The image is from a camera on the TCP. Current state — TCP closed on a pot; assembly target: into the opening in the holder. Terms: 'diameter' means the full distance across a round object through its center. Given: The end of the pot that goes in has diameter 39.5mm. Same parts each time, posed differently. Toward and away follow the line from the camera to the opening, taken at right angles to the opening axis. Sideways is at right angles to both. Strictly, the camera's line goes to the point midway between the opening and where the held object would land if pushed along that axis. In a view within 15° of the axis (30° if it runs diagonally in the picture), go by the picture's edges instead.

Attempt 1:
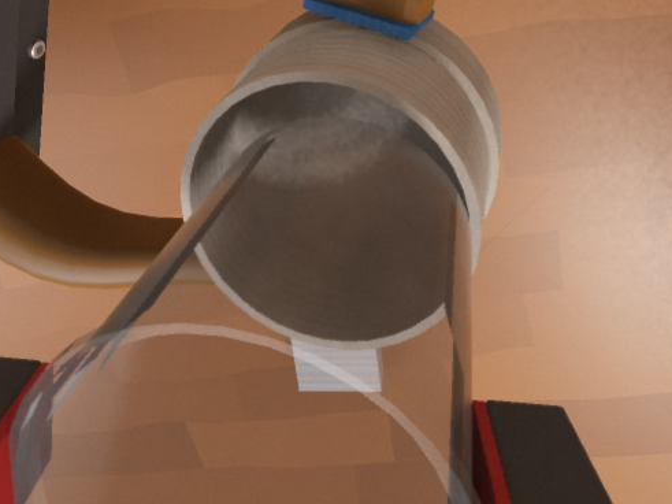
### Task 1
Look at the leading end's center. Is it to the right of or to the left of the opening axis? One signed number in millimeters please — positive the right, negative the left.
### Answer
3.6

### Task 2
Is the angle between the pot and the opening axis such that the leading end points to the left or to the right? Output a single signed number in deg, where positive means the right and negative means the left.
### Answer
-2

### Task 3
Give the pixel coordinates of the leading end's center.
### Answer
(340, 236)

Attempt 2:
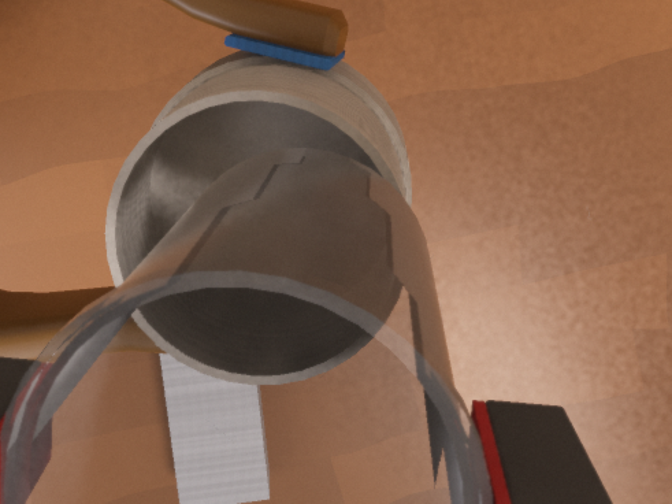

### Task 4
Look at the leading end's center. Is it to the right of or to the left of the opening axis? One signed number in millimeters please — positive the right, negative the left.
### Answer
8.3

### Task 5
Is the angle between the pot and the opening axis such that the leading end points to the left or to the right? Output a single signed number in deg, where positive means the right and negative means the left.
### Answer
2

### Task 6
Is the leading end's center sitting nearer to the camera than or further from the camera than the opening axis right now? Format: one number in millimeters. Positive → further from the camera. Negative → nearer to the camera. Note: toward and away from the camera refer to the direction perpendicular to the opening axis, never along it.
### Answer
1.7

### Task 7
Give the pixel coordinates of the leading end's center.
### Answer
(303, 272)

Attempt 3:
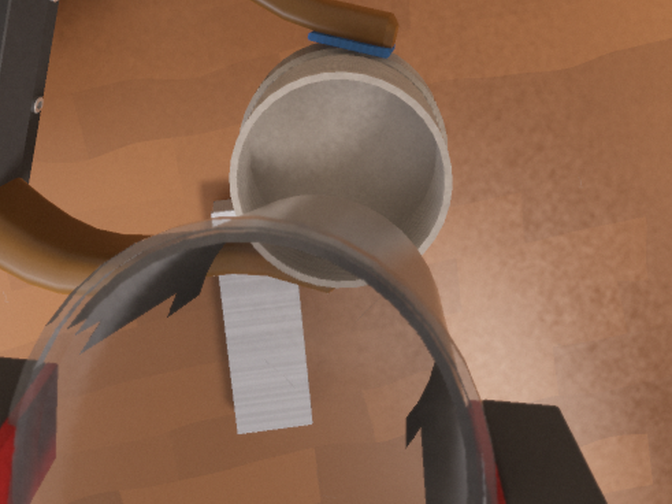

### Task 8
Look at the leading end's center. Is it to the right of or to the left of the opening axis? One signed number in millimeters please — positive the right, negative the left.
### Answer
-2.0

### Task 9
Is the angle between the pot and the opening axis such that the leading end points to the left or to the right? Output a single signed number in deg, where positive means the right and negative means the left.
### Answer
6

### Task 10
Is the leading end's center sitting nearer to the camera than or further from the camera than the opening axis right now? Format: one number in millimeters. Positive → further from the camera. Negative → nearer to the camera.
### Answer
5.9

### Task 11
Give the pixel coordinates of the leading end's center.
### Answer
(315, 324)
